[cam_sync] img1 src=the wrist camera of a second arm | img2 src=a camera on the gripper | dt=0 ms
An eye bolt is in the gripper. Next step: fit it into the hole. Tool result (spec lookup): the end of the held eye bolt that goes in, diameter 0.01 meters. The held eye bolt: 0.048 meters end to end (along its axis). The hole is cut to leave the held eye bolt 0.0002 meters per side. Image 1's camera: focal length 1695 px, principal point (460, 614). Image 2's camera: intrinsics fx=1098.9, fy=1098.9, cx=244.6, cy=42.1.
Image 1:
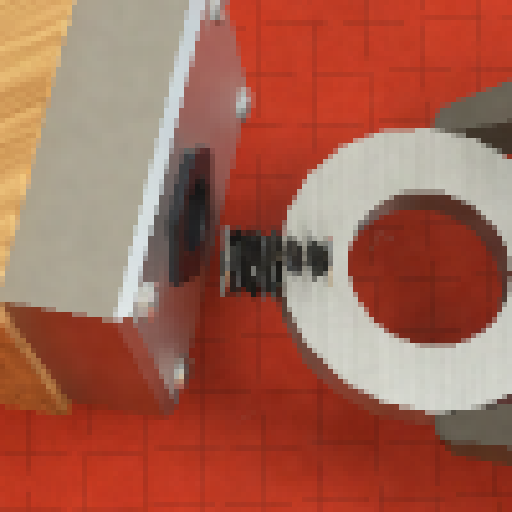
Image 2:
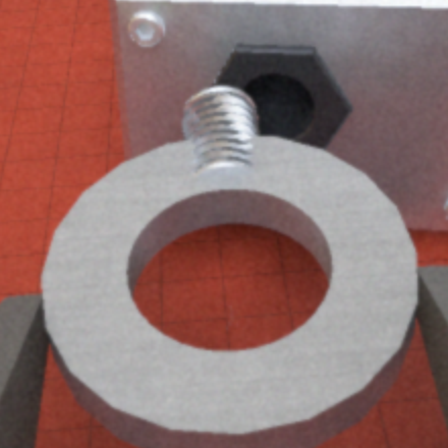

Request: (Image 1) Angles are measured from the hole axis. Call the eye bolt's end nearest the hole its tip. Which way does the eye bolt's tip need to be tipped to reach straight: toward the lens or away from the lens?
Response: Away from the lens, by 15°.

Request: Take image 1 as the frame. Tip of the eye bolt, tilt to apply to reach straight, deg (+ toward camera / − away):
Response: -15°

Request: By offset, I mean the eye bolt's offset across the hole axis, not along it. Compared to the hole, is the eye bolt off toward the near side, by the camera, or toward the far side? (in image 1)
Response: Toward the near side, 4.9 mm.

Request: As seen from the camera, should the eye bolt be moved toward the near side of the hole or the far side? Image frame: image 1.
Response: far

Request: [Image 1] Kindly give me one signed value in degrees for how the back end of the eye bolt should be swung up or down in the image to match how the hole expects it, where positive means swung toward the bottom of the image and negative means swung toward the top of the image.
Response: +5°

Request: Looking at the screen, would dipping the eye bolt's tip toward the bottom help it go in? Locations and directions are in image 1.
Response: No

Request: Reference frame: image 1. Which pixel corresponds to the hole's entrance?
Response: (196, 216)

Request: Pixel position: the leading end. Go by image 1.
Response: (222, 261)

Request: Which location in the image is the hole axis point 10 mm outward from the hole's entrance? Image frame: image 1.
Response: (267, 228)

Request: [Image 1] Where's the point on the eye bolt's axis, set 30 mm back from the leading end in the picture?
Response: (441, 277)

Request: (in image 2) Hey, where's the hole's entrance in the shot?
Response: (275, 109)

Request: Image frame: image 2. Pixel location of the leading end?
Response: (219, 112)

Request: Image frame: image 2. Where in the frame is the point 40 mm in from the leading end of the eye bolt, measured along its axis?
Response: (236, 375)

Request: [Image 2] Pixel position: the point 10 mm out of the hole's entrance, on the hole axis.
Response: (267, 148)

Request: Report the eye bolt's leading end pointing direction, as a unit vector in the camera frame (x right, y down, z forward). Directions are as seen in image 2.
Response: [-0.06, -0.63, 0.78]

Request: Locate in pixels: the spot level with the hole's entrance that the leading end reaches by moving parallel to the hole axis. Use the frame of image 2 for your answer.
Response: (226, 92)

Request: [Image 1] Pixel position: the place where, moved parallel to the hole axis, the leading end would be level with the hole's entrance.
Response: (183, 254)

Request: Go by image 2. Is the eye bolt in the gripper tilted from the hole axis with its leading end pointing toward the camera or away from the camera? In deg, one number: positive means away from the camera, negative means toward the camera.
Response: -9

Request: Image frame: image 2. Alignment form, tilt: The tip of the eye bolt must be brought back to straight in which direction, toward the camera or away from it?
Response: The tip must be brought back 9° away from the camera.
